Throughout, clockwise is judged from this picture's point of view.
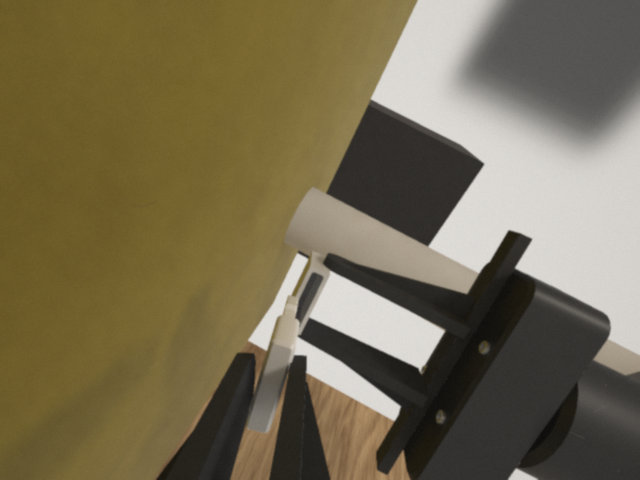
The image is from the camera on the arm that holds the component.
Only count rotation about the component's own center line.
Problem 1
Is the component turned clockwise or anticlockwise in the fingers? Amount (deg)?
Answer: 15° clockwise

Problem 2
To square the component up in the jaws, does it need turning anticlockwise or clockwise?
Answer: Anticlockwise
